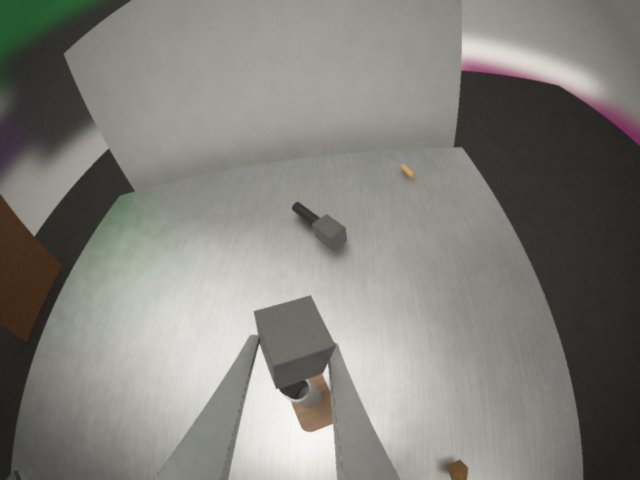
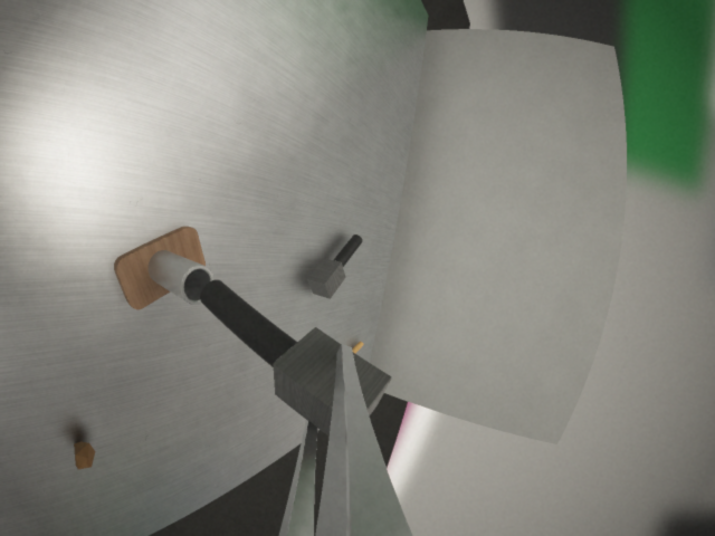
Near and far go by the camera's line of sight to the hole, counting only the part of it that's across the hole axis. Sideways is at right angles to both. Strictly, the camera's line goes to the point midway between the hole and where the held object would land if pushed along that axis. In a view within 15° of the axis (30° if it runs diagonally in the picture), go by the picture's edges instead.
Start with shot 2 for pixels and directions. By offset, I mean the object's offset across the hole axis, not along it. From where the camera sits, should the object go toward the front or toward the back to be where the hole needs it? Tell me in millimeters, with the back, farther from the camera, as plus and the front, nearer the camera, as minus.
+2.1 mm

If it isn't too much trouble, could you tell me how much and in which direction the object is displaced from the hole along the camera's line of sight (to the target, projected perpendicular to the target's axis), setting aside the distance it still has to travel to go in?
2.1 mm toward the camera

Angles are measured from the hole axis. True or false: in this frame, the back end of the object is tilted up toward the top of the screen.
False

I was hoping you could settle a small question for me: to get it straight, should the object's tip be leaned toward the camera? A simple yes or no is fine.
No
